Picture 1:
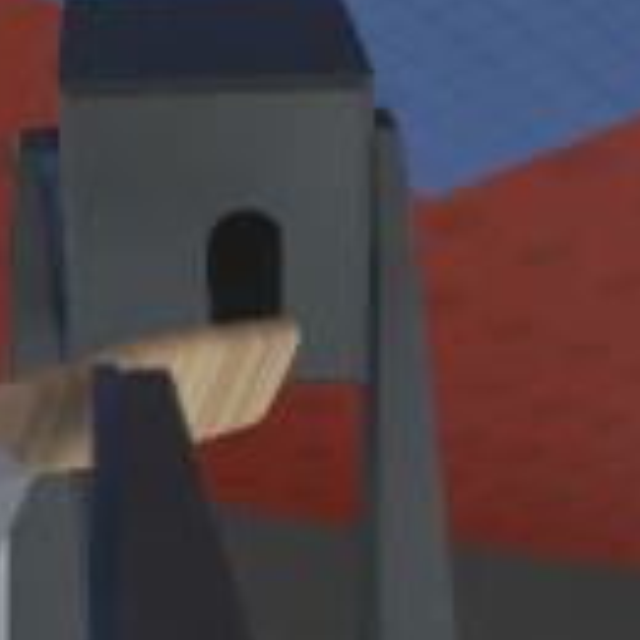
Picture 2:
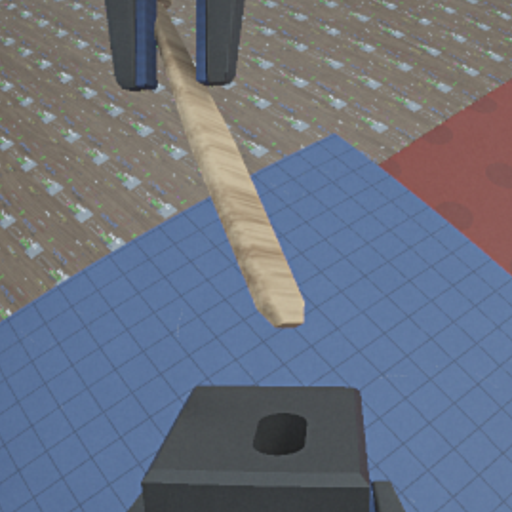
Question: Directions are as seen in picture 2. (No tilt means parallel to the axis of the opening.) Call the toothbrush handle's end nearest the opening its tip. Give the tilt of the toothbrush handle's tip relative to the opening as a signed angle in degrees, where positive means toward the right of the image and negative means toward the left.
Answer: +21°
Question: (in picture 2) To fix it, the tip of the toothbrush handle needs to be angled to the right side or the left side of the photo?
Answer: It needs to be angled to the left side.
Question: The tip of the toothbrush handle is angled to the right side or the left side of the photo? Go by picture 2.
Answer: It is angled to the right side.
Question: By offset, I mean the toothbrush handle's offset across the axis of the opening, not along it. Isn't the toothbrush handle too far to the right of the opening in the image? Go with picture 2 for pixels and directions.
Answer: Yes
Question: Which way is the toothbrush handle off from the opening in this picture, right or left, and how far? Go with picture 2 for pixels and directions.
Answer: Right, 2.0 mm
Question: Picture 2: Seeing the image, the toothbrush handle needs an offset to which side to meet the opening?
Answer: The left
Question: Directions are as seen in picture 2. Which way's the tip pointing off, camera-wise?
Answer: Toward the camera.
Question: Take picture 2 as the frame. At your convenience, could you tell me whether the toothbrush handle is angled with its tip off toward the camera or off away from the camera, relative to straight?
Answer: Toward
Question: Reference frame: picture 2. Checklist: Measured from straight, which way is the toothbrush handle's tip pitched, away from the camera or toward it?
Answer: The tip is pitched 28° toward the camera.
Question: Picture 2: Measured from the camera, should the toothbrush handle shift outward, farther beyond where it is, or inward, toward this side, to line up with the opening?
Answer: Outward
